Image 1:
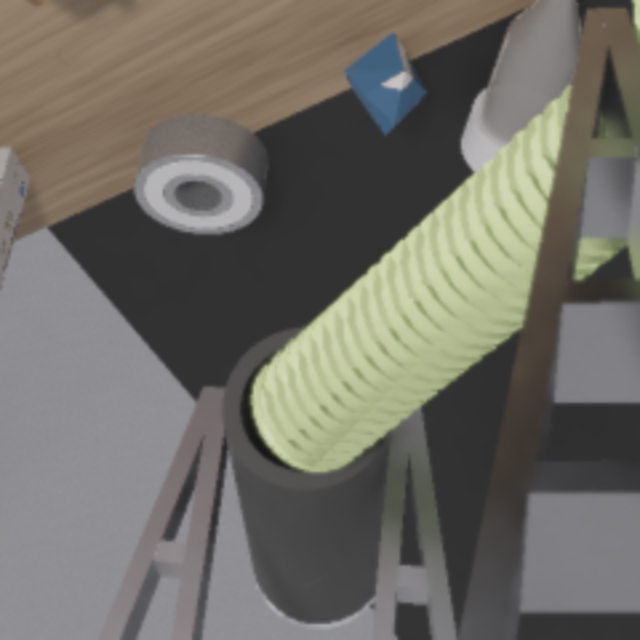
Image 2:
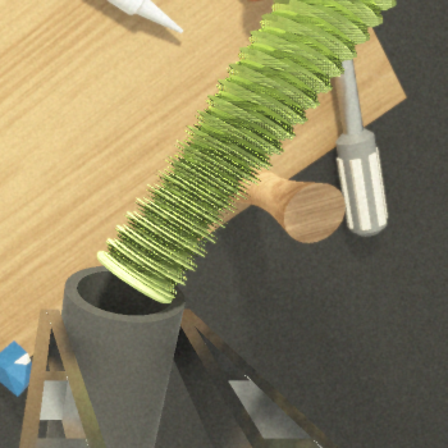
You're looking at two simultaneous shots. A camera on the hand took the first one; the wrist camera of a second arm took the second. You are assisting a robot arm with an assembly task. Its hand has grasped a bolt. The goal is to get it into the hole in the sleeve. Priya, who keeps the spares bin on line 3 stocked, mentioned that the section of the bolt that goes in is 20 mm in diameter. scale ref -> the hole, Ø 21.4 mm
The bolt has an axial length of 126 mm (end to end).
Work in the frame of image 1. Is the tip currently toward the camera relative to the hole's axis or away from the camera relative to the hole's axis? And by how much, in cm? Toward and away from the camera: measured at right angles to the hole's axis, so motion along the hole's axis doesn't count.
Toward, 0.32 cm

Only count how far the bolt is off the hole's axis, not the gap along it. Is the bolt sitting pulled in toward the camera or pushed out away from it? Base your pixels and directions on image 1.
Pulled in toward the camera, 3.2 mm.

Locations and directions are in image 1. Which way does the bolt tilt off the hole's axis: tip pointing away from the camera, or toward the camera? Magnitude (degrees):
Toward, 2 deg

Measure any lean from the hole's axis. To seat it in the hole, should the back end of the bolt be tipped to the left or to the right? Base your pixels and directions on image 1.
left

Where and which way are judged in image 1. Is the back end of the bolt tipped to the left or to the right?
right

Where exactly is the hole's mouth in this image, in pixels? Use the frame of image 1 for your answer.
(307, 405)

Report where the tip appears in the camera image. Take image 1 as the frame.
(305, 414)

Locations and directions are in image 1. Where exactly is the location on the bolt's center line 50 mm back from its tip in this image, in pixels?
(484, 262)

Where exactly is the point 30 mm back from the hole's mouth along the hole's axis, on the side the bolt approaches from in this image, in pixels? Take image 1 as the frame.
(300, 326)

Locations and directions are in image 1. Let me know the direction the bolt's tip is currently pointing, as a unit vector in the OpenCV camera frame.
[-0.51, 0.58, 0.64]

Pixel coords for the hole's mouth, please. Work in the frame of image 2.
(123, 292)

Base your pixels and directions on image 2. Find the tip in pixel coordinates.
(131, 280)

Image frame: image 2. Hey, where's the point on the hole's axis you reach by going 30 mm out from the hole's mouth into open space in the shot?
(144, 167)

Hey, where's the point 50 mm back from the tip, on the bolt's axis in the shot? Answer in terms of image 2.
(277, 79)

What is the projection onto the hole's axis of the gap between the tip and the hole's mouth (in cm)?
0.48 cm

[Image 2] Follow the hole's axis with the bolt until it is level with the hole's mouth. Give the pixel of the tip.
(128, 298)

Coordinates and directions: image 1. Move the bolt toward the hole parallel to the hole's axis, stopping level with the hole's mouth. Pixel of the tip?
(306, 425)
